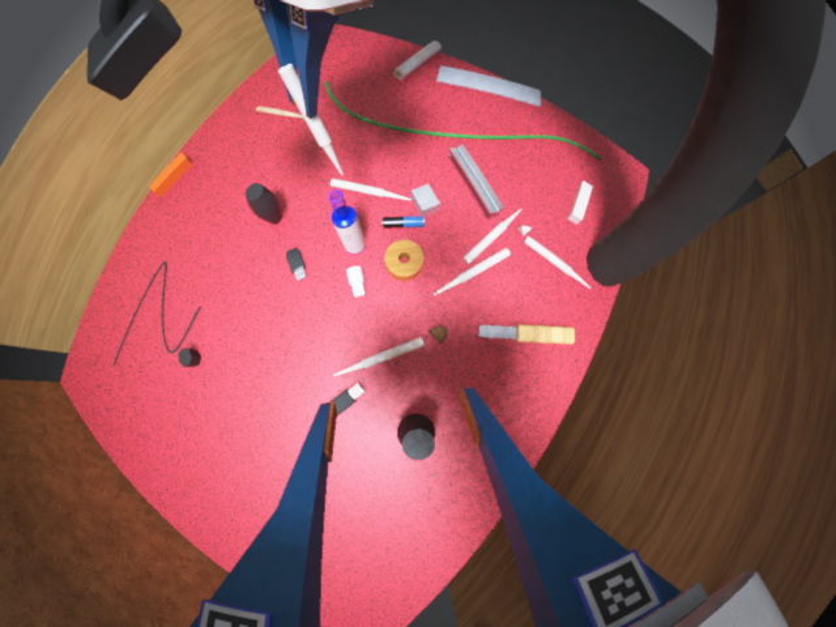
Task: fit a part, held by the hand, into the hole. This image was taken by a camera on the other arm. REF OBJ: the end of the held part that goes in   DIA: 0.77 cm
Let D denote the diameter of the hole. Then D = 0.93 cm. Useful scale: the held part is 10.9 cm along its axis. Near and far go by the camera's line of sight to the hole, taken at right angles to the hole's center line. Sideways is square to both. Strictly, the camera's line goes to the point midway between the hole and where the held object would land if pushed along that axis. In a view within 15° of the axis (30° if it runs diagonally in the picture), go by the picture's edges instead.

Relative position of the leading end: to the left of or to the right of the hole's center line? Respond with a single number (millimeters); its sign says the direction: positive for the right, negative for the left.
11.7

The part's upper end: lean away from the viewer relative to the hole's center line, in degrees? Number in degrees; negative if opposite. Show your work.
If it were straight, the part would be seen about 35° from end-on
It's seen about 53° from end-on
Its upper end leans 53 - 35 = 18° away from the viewer, so its leading end points toward the viewer
Answer: 18

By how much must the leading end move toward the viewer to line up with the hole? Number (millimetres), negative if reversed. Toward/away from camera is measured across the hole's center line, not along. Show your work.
Leading end at [342, 174], hole at [335, 195]
Gap along the axis ≈ 12.9 mm
Pushed straight in, it lands at [344, 182]
Its miss has a component of 9.5 px away from the viewer
Scale that way ≈ 0.92 px/mm
Offset = 9.5 / 0.92 = 10.3 mm
Answer: 10.3

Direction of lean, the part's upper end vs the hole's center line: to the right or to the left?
Left

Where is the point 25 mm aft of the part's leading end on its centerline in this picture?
[331, 153]

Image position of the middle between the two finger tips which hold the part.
[303, 109]

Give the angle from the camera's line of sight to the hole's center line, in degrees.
32

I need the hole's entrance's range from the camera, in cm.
29.1 cm

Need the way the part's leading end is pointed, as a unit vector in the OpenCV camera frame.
[0.23, 0.40, 0.89]

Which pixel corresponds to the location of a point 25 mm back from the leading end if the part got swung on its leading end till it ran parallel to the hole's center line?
[337, 157]
